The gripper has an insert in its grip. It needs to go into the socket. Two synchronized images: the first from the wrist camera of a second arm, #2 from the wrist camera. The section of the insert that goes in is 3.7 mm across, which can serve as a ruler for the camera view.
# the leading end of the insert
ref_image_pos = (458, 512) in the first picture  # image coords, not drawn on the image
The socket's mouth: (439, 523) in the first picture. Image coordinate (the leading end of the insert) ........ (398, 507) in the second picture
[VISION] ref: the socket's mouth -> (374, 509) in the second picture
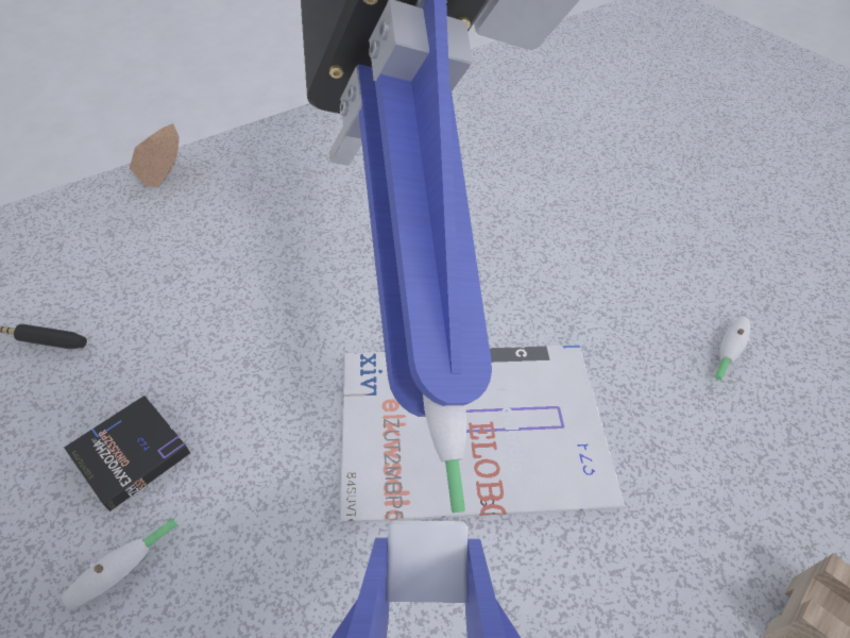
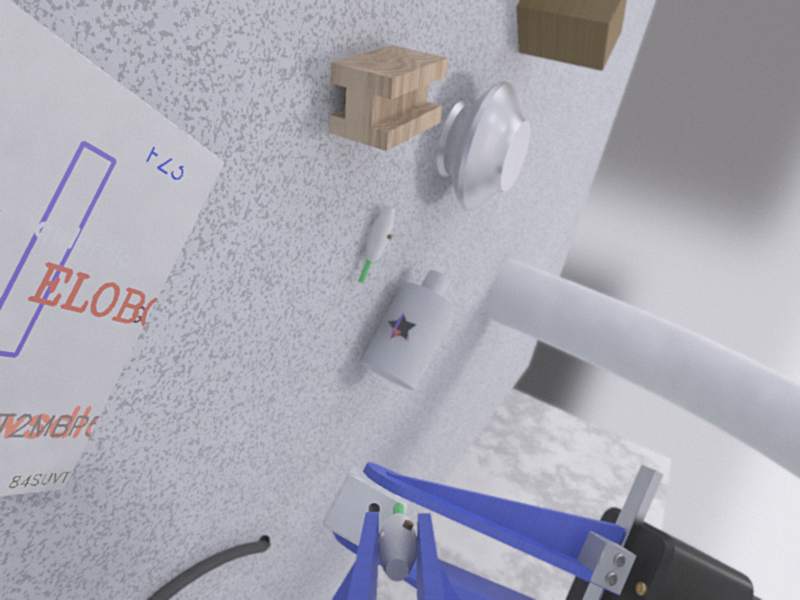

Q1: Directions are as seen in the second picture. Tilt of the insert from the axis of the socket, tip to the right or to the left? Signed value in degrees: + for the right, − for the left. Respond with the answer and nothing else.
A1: -1

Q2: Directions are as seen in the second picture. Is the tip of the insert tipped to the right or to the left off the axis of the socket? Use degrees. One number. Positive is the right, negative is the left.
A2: -1

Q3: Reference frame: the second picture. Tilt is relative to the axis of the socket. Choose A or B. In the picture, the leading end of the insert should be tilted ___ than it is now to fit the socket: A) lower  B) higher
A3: A

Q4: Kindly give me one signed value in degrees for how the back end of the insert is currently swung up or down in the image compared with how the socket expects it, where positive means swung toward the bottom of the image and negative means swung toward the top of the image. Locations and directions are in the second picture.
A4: +9°

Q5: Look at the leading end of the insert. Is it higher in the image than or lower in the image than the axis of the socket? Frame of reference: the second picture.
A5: higher

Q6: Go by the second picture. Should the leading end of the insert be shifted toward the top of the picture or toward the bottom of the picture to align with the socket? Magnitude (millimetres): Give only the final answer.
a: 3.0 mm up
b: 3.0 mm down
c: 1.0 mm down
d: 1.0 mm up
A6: c

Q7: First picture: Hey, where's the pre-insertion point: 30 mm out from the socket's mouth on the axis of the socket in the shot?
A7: (440, 415)

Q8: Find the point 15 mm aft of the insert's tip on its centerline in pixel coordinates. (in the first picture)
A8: (451, 454)

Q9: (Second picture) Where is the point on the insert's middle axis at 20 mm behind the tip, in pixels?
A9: (398, 530)

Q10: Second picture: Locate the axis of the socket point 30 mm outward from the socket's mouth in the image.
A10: (367, 529)

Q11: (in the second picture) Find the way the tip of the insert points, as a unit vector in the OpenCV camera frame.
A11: [0.01, 0.01, 1.00]

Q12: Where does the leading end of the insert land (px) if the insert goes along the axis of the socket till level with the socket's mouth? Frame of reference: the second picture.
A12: (398, 506)

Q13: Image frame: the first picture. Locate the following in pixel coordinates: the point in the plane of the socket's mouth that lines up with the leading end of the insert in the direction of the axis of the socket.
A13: (458, 521)

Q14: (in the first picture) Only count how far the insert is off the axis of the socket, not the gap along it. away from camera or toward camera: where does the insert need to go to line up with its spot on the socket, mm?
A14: away from camera, 7.0 mm

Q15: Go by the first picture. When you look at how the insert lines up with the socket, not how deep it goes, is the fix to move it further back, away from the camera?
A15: Yes
